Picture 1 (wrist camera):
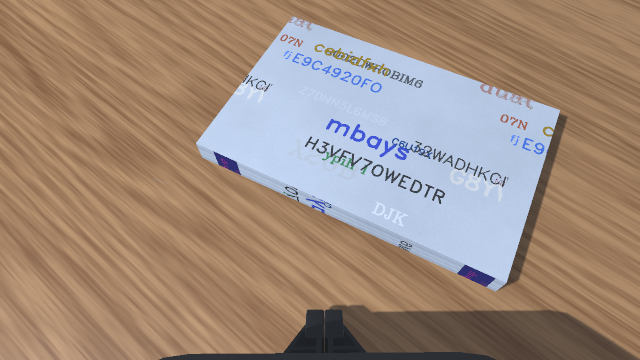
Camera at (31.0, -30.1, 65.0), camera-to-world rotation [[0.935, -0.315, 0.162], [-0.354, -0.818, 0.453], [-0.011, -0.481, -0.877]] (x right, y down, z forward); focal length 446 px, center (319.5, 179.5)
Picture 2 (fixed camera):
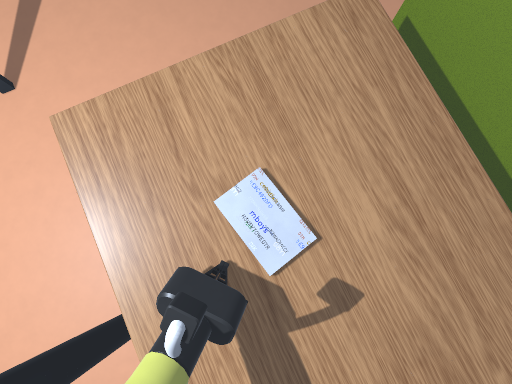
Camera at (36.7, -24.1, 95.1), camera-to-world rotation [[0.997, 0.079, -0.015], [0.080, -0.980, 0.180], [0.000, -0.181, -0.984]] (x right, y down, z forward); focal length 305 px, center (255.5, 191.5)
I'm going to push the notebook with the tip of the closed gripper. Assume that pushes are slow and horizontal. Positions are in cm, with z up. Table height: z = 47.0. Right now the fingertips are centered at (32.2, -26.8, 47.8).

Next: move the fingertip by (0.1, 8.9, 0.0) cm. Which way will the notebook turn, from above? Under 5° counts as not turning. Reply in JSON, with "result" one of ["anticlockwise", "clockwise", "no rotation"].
{"result": "clockwise"}

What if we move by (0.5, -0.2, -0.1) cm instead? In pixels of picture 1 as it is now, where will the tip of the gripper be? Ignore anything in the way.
(338, 320)
